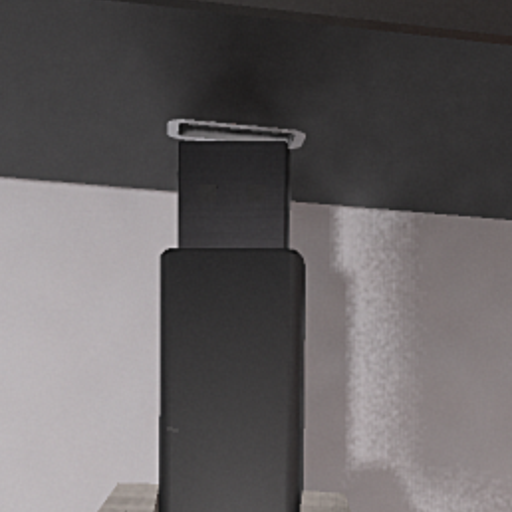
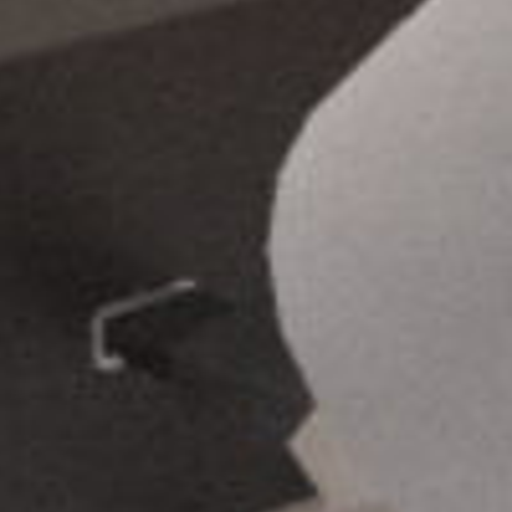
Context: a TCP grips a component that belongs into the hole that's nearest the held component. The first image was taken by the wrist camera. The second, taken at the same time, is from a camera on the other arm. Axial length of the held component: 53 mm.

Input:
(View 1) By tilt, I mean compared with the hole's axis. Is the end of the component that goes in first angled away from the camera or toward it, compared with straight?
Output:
away
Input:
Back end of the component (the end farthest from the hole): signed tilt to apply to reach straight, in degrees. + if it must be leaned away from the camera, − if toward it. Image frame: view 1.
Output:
2.9°
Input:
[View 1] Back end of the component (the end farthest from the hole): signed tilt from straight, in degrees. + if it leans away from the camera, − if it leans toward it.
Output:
-2.9°
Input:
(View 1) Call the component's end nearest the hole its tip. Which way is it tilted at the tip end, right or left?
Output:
left
